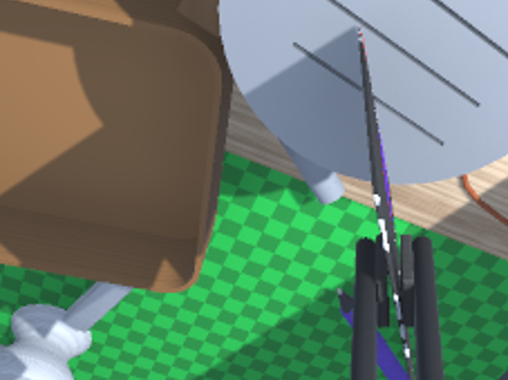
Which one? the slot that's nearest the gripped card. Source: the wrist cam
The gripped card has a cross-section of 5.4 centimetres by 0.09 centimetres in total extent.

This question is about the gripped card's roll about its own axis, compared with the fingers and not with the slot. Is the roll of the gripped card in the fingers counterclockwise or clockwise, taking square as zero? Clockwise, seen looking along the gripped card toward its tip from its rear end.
Counterclockwise

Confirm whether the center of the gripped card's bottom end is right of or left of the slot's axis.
Right

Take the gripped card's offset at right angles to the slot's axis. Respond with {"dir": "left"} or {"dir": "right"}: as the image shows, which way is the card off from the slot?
{"dir": "right"}

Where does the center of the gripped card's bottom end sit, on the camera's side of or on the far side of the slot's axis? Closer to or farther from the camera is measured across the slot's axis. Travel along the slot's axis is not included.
Far side

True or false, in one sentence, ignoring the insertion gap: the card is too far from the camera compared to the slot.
True, it is too far from the camera.

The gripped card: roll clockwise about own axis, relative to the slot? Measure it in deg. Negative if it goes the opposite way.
44

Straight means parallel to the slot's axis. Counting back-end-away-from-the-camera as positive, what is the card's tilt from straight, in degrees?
-4 degrees

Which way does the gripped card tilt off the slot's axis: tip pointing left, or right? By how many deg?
3 degrees left

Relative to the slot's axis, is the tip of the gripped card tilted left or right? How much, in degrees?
3 degrees left

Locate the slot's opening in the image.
(371, 96)

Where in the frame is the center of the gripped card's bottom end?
(375, 114)

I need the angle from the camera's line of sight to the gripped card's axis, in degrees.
26

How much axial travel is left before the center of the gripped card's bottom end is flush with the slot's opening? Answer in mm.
2.6 mm

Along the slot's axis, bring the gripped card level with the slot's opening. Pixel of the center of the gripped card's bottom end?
(375, 110)

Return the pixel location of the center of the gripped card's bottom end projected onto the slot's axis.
(371, 100)

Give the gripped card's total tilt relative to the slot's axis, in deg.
5
